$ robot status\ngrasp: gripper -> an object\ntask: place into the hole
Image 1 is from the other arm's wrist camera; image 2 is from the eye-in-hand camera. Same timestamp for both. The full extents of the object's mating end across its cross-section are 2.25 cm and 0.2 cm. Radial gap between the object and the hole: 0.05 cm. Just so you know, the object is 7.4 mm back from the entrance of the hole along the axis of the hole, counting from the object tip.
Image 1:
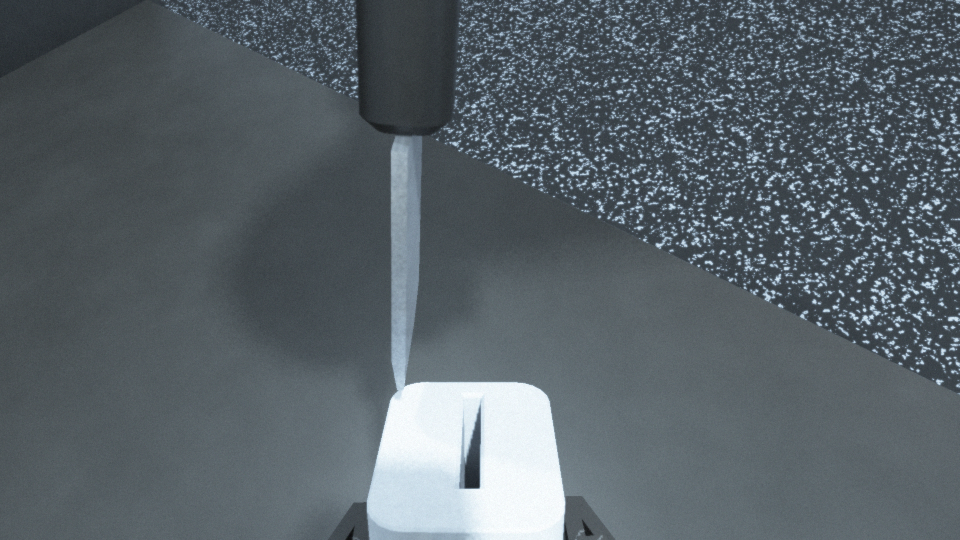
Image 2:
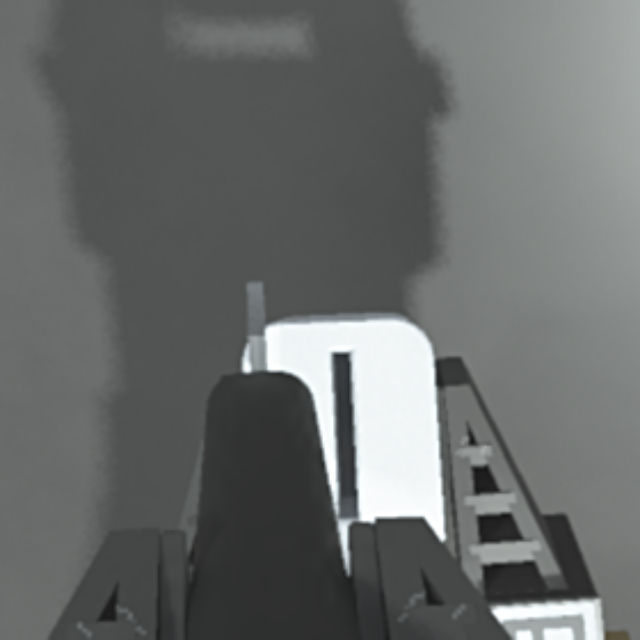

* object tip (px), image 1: (406, 355)
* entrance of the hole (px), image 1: (471, 435)
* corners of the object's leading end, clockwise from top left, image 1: (408, 324), (413, 324), (403, 390), (397, 390)
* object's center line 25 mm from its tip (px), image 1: (407, 227)
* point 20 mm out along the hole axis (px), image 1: (470, 321)
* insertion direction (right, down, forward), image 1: [0.01, 0.92, 0.38]
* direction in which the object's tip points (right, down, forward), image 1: [-0.06, 0.84, 0.54]
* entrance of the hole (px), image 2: (344, 434)
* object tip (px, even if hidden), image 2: (258, 352)
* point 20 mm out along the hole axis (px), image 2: (342, 449)
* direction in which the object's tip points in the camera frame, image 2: [0.00, -0.01, 1.00]
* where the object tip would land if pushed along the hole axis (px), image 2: (261, 350)
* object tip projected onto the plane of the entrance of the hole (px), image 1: (407, 392)
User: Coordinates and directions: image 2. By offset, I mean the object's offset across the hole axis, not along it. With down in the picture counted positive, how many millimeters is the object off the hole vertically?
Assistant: -11.7 mm
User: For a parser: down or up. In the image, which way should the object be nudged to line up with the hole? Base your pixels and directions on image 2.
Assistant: down
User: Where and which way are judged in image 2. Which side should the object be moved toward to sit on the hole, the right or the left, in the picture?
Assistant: right
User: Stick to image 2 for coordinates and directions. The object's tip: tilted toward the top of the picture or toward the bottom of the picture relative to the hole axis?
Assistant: up
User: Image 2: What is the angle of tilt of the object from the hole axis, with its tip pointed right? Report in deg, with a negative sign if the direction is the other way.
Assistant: -4.6
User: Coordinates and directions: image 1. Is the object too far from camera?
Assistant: Yes
